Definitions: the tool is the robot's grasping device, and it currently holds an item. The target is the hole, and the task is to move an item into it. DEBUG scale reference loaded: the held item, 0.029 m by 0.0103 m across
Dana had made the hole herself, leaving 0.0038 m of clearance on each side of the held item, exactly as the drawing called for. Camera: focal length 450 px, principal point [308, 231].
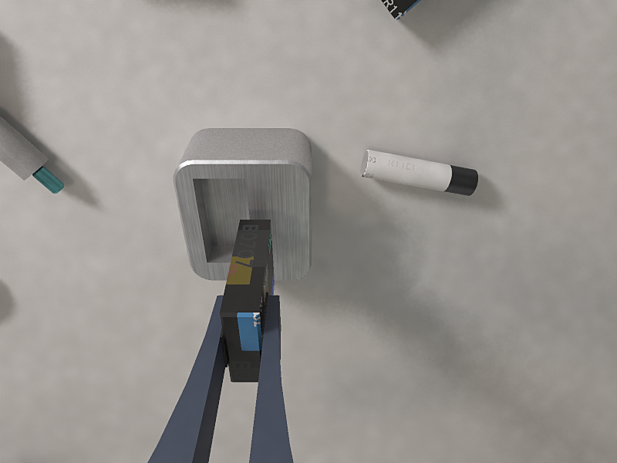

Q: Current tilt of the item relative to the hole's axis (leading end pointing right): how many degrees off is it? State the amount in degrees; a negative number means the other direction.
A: 0
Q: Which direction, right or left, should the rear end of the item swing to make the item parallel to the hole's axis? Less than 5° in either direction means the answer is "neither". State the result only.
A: neither
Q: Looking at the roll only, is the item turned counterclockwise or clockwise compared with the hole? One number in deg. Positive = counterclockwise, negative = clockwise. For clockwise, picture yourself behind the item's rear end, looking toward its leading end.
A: 0
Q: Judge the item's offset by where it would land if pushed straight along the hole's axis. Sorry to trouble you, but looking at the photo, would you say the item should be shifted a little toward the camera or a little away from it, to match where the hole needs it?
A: toward
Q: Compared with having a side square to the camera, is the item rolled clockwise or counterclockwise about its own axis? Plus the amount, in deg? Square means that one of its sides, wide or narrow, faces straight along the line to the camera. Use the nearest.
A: 10° counterclockwise
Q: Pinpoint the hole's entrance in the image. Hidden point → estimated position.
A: [225, 223]
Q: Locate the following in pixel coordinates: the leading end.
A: [258, 251]
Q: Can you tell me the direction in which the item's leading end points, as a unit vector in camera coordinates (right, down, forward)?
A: [0.00, -0.58, 0.81]
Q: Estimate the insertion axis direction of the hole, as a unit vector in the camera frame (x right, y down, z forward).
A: [0.00, -0.58, 0.81]
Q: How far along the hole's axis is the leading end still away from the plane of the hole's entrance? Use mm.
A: 6.9 mm
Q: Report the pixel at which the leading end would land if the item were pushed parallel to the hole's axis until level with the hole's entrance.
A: [260, 240]
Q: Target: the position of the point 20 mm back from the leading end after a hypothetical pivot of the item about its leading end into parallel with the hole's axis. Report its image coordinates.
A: [252, 290]
